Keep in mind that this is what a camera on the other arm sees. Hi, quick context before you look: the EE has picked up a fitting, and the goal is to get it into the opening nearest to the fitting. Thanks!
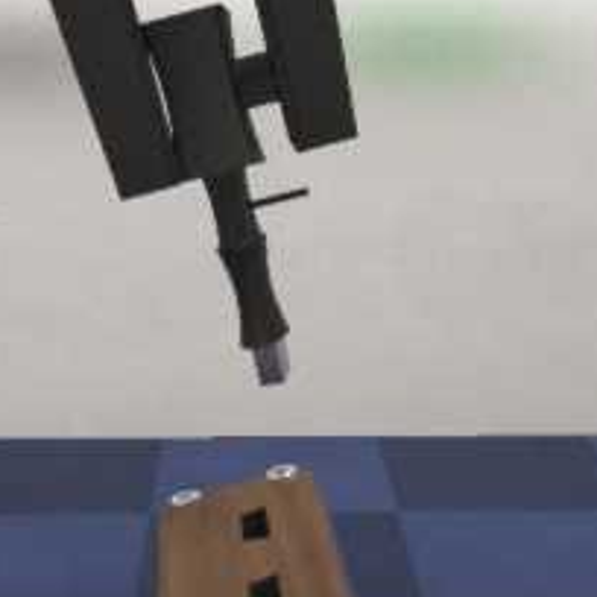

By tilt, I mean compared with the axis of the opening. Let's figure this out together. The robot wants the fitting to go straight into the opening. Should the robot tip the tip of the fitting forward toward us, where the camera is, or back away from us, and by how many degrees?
Back away from us, 7 degrees.

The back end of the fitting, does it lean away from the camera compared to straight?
Yes

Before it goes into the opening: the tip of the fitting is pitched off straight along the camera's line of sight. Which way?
Toward the lens

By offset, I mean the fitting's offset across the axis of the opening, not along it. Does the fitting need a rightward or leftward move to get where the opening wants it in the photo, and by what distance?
Leftward, 9.8 mm
